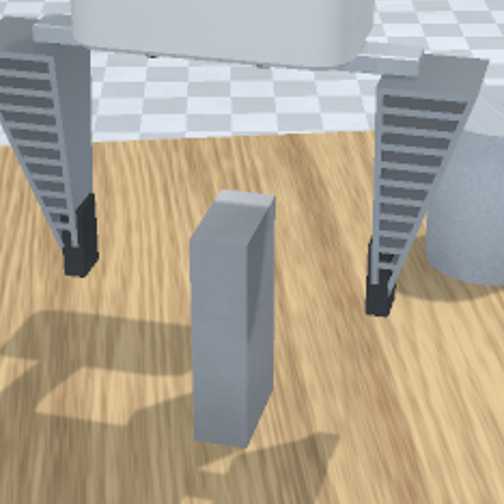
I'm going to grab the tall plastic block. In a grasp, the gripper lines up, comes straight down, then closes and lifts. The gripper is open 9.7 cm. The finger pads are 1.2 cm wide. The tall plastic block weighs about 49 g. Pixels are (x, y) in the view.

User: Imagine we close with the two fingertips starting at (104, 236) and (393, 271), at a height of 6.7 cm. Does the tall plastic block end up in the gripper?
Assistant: Yes.
